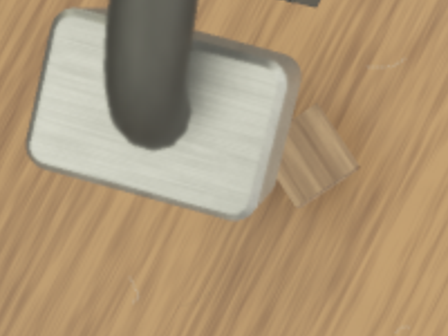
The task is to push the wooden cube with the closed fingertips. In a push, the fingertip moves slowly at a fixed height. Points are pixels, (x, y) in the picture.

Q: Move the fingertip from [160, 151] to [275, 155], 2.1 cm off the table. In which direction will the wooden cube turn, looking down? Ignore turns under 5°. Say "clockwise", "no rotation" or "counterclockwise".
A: clockwise
